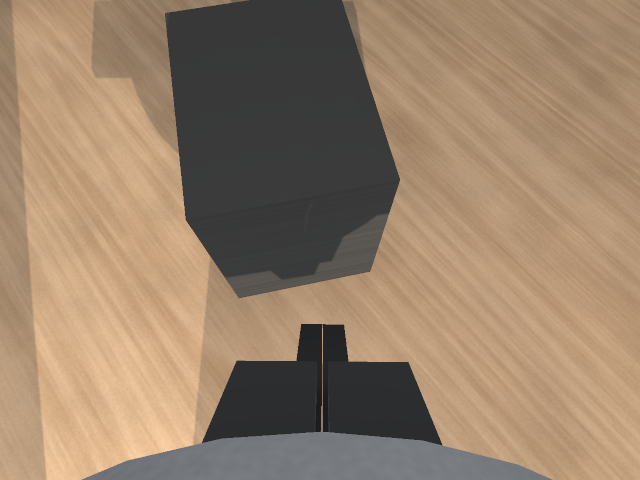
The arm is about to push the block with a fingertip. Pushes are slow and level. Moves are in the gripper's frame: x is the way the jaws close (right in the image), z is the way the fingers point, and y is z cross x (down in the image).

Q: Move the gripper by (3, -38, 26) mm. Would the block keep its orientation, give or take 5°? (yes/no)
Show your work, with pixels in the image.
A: The push goes from (322, 354) to (332, 208).
In the image, it goes mostly up.
The center of mass is at (282, 160). Projected to the push's height, it's at (281, 154).
The push's line passes right of the center of mass.
Pushing up, right of the center of mass, turns it counterclockwise.
Answer: no
